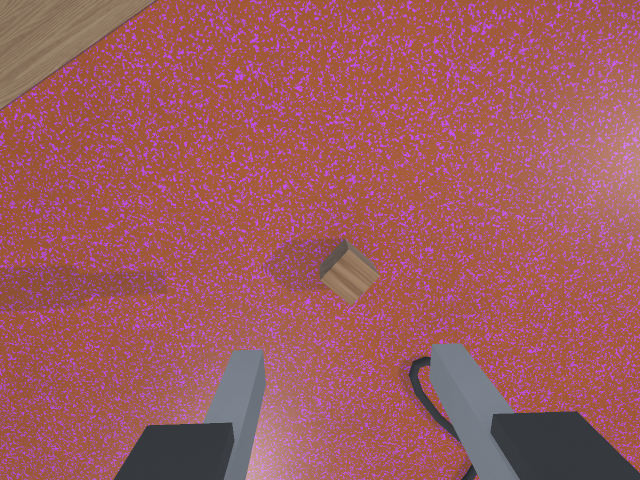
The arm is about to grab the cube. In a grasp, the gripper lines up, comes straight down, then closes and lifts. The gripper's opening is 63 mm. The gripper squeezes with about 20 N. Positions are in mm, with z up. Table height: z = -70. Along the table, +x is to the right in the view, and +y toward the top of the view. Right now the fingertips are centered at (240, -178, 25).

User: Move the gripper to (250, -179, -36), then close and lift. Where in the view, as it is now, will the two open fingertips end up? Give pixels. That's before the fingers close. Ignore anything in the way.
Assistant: (298, 296) and (409, 293)

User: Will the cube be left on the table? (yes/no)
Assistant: yes

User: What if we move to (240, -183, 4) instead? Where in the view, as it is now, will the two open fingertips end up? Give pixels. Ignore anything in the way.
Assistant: (272, 342) and (412, 338)

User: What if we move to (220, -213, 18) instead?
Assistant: (224, 426) and (371, 421)
